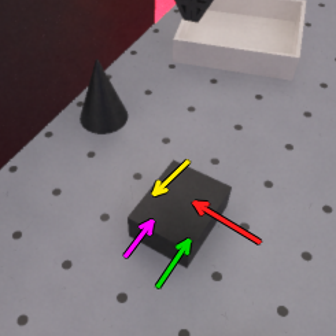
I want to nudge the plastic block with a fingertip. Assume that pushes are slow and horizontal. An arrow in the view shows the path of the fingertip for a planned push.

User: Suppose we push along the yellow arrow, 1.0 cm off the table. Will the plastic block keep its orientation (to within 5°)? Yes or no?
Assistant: No
